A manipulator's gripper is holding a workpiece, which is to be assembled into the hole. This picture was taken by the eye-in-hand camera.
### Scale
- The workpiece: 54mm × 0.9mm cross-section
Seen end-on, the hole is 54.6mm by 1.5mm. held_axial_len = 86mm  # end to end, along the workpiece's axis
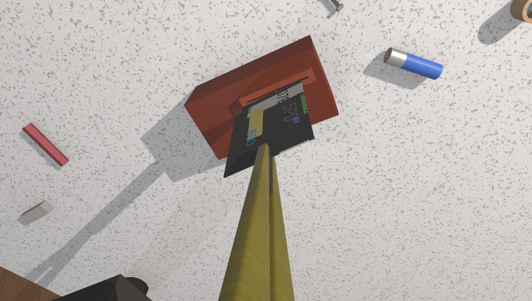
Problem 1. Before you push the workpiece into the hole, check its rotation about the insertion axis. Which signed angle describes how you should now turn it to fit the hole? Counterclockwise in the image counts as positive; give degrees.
-2.7°
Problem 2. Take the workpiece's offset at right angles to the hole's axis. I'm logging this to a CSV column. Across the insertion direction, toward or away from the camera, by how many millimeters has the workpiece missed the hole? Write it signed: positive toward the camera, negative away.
3.5
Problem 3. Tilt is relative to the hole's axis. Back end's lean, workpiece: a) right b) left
a
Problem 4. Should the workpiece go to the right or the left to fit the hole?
It should go to the right.
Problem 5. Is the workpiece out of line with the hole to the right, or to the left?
left
